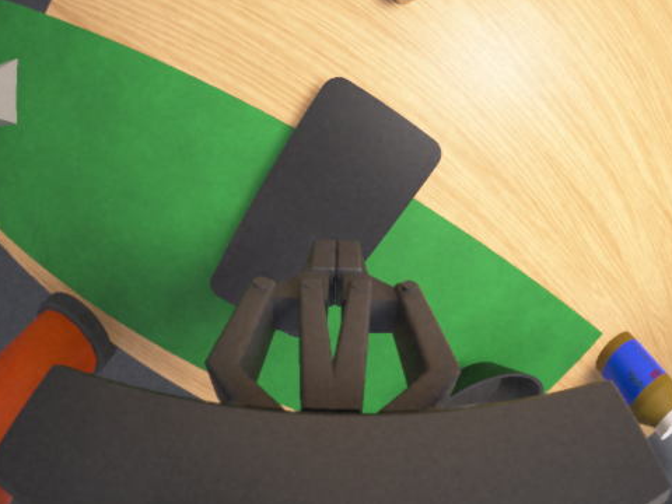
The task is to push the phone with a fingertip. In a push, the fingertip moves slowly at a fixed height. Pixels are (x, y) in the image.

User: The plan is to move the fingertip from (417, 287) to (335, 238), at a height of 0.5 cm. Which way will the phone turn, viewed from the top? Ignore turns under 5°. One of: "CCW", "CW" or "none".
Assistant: none
